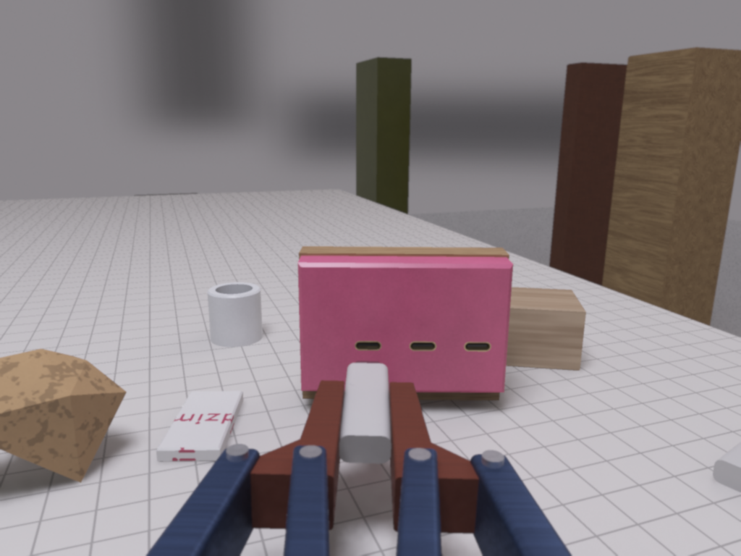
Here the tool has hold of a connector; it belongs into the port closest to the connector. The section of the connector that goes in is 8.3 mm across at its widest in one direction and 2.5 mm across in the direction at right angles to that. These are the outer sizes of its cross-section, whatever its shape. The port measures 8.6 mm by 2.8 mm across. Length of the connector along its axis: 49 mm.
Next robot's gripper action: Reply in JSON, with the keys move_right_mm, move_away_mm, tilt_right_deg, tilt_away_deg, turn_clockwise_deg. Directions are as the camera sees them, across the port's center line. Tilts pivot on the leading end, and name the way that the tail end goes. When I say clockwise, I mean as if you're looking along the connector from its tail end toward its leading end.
{"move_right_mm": 0.0, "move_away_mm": 0.0, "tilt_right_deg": 0, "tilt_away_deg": -1, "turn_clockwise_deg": -1}
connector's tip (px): [367, 364]
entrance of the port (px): [368, 345]
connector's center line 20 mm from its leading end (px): [366, 393]
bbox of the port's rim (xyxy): [355, 341, 380, 349]
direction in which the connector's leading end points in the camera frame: [0.01, -0.27, 0.96]
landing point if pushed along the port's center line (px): [368, 345]
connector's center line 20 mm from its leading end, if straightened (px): [367, 392]
